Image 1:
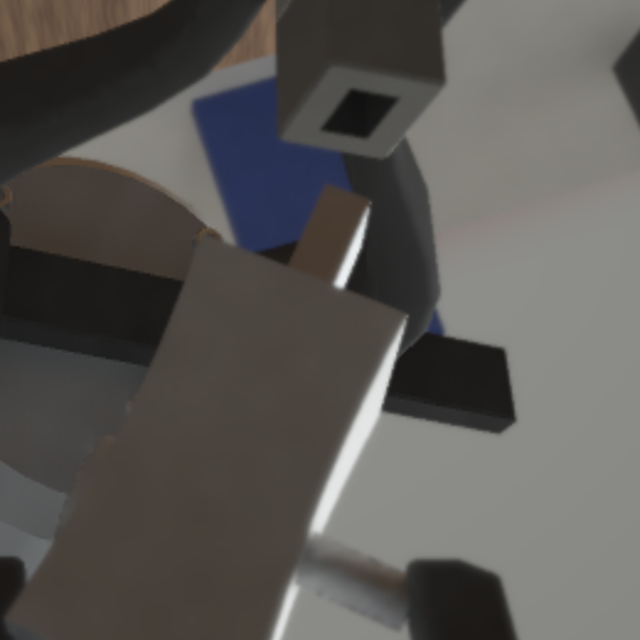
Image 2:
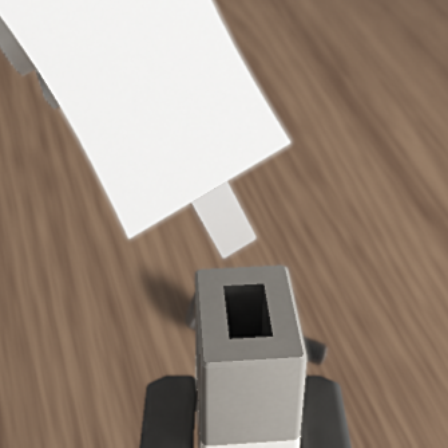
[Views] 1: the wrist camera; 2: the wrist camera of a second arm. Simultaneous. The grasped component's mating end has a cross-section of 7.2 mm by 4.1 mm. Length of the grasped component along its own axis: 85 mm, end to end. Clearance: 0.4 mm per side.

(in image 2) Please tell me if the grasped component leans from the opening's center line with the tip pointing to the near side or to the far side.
Far side

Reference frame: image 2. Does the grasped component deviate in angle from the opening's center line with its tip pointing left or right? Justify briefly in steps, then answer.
Tip at (228, 230)
20 mm back along its center line: (151, 88)
If it were straight, that would be at (231, 70)
The difference has a component of 79.3 px left
At about 10.31 px/mm, that's 79.3 / 10.31 = 7.7 mm
Its tail end leans asin(7.7 / 20) = 23° that way, so its tip points right
Answer: Right

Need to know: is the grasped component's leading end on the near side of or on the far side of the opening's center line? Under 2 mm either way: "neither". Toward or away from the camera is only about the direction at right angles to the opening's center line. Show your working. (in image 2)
Image 2: tip at (228, 230), opening at (247, 310)
Image 1: tip at (344, 213), opening at (359, 114)
Let g be the gap along the axis, d the offset away from image 2's camera, and s the offset to the right in image 2
s ≈ -2.3 mm
In image 2 it looks 8.2 mm out along the axis: 0.69 g + 0.73 d + 0.01 s = 8.2
In image 1 it looks 8.7 mm out along the axis: 0.85 g - 0.45 d + 0.26 s = 8.7
Solving: g = 11.3 mm, d = 0.6 mm
Answer: neither

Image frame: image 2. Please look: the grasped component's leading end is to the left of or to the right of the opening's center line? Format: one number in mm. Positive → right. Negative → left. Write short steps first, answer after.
Tip at (228, 230), opening at (247, 310)
Gap along the axis ≈ 11.2 mm
Pushed straight in, it lands at (227, 305)
Its miss has a component of 19.7 px left
Scale that way ≈ 8.63 px/mm
Offset = 19.7 / 8.63 = 2.3 mm
Answer: -2.3

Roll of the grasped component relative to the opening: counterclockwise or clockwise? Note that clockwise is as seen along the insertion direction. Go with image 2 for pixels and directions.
Counterclockwise

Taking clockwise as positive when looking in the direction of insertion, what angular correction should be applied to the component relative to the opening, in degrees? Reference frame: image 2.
16°
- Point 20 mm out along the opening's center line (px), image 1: (367, 314)
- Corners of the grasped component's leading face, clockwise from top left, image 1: (326, 181), (371, 198), (361, 244), (318, 227)
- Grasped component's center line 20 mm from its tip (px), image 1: (259, 404)
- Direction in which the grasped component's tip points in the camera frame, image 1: [0.43, -0.68, 0.59]
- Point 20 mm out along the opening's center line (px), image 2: (252, 169)
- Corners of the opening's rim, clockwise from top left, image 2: (223, 285), (264, 283), (273, 336), (229, 339)
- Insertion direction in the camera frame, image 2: [-0.01, 0.88, 0.48]
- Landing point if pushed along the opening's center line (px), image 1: (340, 105)

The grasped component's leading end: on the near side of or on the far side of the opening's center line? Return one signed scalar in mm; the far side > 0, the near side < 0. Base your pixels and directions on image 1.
-1.7
